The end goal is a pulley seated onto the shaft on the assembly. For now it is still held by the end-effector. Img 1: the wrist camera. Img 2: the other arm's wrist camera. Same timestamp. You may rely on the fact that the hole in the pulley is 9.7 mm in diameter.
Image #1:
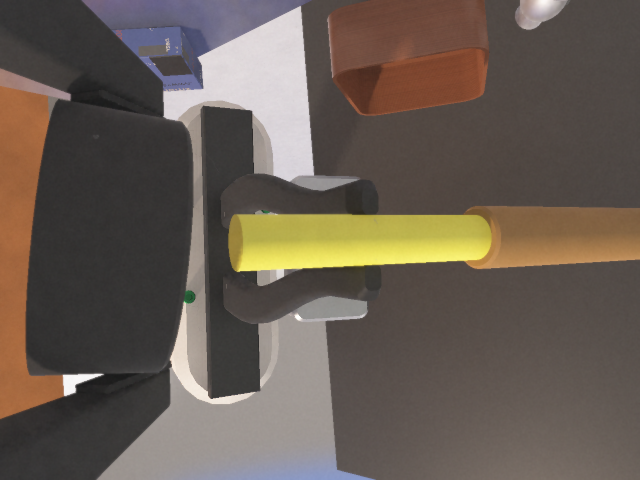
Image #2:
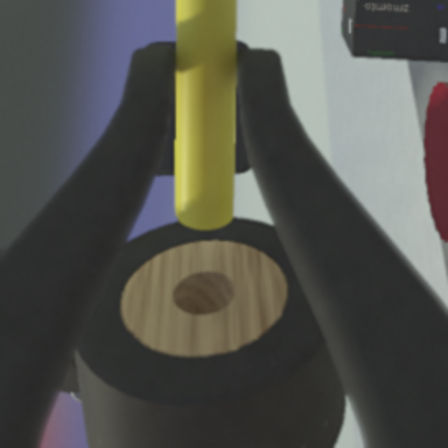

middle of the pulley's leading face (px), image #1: (170, 245)
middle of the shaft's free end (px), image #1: (235, 242)
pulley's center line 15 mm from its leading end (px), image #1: (69, 237)
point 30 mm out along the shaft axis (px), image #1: (18, 247)
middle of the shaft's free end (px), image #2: (204, 211)
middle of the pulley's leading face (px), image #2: (204, 292)
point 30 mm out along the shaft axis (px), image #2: (203, 380)
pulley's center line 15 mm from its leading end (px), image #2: (213, 379)
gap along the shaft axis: 9.2 mm
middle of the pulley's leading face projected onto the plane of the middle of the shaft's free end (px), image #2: (204, 237)
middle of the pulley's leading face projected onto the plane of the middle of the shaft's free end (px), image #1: (226, 244)
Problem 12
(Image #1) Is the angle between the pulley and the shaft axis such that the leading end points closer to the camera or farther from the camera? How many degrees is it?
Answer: 0 degrees
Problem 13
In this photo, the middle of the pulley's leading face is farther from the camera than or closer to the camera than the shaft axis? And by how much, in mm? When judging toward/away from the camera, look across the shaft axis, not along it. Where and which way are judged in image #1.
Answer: farther, 6.4 mm
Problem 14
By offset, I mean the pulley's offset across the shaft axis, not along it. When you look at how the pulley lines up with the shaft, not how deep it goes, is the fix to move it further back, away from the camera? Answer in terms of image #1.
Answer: No
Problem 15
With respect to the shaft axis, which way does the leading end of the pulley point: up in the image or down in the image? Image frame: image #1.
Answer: down
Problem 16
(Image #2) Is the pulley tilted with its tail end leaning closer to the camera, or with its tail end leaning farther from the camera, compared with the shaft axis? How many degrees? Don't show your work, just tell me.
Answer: 0 degrees
